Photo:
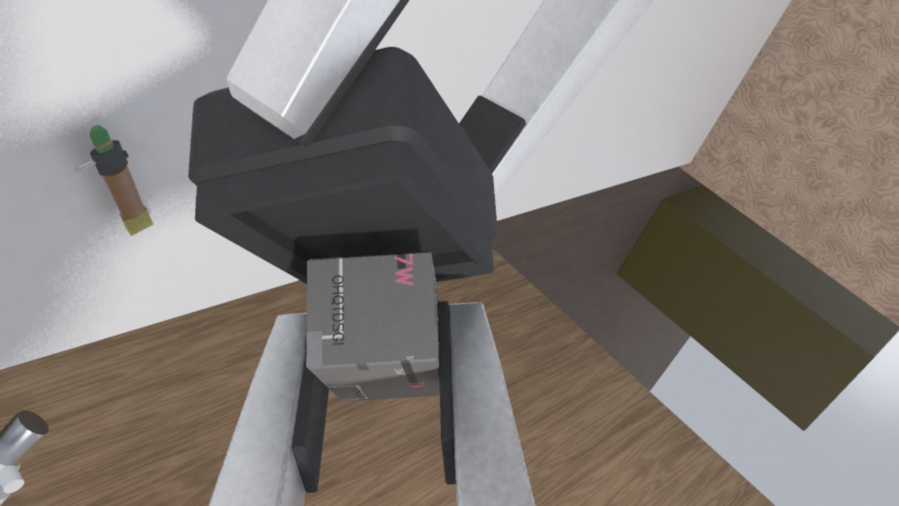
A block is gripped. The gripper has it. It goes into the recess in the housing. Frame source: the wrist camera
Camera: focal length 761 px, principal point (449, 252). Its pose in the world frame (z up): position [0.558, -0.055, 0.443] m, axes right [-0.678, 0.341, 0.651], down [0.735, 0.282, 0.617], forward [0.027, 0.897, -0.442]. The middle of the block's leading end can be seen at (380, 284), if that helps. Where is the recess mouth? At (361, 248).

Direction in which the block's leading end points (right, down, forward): [-0.06, -0.94, 0.35]
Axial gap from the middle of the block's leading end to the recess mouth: 0.002 m
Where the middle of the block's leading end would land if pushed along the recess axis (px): (380, 275)
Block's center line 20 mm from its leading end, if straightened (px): (383, 378)
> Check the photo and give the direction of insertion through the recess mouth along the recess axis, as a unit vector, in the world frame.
[-0.64, 0.03, -0.77]
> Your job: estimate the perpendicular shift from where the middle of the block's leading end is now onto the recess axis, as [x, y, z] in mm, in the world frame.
[-3.2, -16.8, 2.1]
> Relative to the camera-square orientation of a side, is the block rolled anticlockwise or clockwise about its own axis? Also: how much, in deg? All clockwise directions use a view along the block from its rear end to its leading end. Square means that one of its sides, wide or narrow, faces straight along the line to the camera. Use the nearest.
Anticlockwise, 6°
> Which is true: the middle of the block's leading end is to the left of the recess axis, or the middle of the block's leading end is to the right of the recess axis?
Right
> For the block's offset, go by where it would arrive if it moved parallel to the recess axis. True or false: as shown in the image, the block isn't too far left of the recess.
True
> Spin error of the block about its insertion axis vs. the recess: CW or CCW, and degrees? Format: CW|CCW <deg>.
CW 17
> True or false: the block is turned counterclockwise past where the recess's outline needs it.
False
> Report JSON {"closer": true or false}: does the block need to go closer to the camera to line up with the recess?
{"closer": true}
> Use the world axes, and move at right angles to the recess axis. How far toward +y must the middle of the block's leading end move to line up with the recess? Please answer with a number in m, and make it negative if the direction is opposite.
-0.017
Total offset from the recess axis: 0.017 m
